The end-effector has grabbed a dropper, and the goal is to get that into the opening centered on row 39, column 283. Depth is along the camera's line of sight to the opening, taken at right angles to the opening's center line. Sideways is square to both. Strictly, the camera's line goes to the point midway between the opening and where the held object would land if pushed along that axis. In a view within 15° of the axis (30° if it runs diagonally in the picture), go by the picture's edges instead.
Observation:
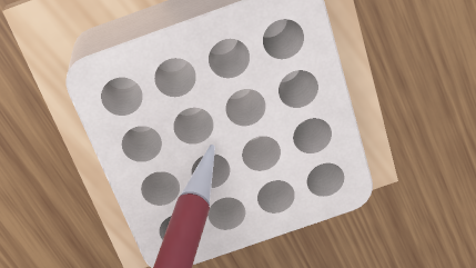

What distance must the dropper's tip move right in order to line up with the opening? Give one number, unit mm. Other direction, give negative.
27.4
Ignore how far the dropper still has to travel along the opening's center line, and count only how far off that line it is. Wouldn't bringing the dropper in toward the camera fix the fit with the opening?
Yes
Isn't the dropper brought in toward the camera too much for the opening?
No
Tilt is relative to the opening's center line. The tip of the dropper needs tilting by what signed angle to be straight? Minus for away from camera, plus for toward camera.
-11.7°
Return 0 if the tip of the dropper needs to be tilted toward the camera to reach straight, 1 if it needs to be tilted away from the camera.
1
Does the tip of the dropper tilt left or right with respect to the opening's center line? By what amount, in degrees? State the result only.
27.0° right
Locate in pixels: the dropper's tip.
[212, 146]
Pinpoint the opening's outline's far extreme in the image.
[290, 57]
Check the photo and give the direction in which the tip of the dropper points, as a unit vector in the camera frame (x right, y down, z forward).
[0.27, -0.66, 0.70]
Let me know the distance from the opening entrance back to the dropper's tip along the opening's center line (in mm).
2.2
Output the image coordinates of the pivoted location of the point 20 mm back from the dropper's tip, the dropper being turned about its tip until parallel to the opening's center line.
[223, 186]
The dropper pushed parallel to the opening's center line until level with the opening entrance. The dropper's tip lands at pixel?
[211, 142]
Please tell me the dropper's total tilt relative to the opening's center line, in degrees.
29.3
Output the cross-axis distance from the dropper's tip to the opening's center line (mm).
32.9
